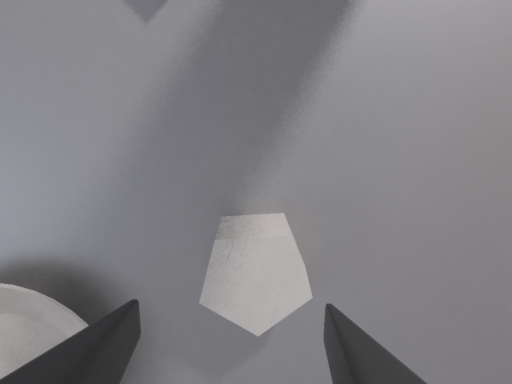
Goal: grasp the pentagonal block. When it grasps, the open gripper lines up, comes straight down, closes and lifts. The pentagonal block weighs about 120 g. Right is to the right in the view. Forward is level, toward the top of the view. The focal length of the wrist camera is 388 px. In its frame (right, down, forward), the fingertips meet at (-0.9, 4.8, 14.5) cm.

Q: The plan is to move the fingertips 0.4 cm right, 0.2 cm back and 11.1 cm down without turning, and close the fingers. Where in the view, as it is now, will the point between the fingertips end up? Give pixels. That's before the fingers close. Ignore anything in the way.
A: (251, 224)

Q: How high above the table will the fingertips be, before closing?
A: 1.6 cm

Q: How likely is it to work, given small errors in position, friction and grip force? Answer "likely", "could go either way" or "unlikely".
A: likely

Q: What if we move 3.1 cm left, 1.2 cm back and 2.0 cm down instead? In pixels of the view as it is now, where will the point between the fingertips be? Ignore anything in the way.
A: (163, 316)

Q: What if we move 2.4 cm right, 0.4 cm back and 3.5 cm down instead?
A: (290, 283)

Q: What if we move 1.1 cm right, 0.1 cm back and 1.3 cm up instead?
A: (260, 343)

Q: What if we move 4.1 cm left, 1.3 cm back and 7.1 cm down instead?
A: (169, 266)
